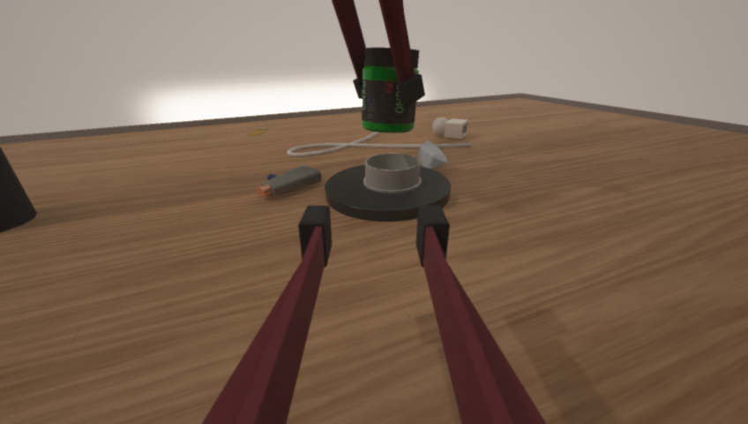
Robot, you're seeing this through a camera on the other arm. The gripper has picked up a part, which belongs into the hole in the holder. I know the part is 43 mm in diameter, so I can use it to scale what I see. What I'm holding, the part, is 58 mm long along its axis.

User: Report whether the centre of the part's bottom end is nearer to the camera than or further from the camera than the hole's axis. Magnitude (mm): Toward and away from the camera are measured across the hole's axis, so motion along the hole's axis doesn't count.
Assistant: Unclear from this view: somewhere between 10.0 mm nearer and 3.0 mm further. I'd look again from closer, or from another side.

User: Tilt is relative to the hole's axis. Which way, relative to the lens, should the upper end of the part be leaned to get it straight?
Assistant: Toward the lens

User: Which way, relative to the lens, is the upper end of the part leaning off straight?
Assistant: Away from the lens

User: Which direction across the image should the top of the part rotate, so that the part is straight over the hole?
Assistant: Left

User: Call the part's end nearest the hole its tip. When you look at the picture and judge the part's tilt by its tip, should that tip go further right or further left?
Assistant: The tip should go further right.

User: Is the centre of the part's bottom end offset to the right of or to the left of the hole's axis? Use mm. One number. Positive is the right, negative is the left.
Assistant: -3.9
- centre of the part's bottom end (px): [387, 128]
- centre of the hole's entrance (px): [392, 161]
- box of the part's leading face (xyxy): [364, 124, 411, 133]
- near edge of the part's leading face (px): [387, 133]
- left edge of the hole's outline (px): [366, 161]
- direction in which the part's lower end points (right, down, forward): [-0.04, 0.91, 0.41]
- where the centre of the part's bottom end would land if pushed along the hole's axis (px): [387, 163]
